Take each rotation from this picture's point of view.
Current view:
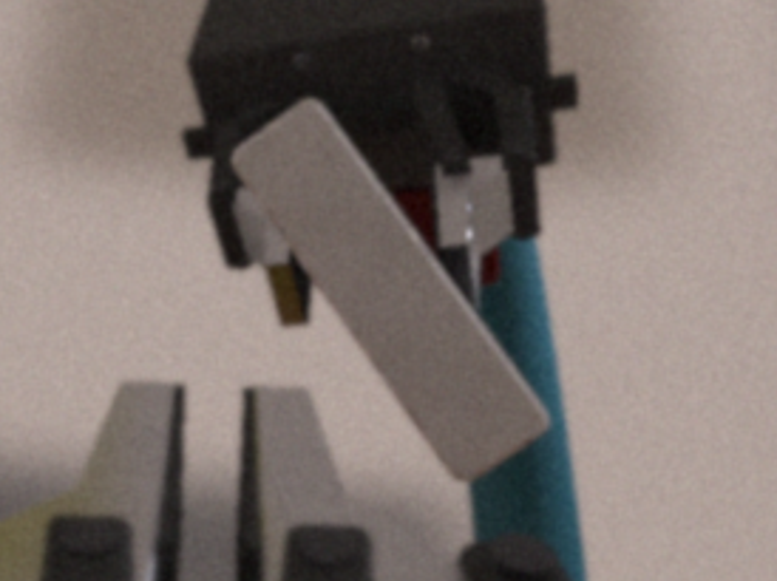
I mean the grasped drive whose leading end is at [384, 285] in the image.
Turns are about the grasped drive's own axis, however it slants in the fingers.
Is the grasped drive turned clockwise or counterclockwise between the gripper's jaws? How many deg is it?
counterclockwise, 29.0 degrees
